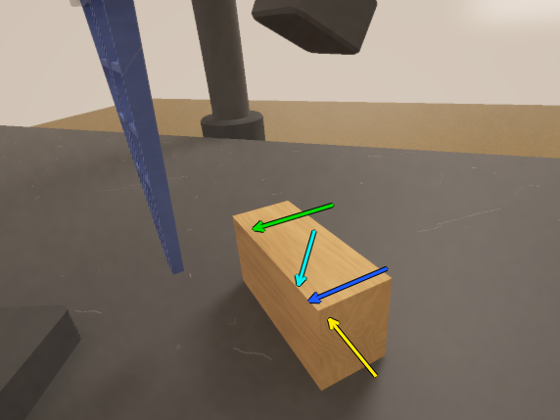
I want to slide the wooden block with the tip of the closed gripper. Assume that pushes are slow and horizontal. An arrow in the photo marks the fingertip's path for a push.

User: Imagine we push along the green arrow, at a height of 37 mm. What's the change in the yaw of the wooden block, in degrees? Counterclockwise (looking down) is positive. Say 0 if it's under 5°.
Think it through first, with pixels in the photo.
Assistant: The push goes from (332, 205) to (254, 228).
In the photo, it goes mostly left.
The center of mass is at (301, 279). Projected to the push's height, it's at (299, 251).
The push's line passes above the center of mass.
Pushing left, above the center of mass, turns it counterclockwise.
Answer: 28
